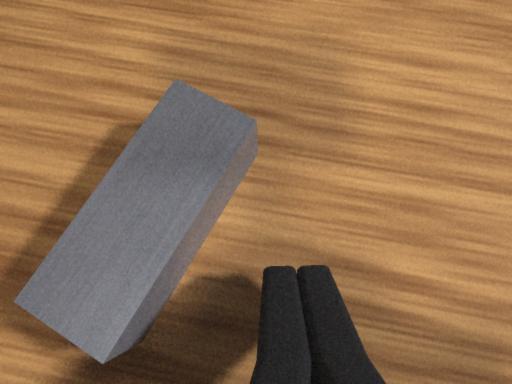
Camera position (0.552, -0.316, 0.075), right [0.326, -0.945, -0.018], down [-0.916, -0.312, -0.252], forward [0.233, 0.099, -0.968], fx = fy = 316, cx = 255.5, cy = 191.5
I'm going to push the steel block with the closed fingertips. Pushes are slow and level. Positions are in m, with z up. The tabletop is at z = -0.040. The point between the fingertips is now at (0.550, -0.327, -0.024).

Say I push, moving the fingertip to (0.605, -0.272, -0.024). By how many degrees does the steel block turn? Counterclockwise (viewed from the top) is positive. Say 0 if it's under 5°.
39

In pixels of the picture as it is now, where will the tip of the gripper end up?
(192, 86)

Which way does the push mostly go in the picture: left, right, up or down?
up

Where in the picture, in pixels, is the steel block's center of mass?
(158, 213)

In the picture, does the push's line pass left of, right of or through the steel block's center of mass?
Right of it

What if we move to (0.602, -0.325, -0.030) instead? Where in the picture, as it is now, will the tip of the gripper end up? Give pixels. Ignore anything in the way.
(330, 144)

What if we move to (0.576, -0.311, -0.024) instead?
(271, 195)
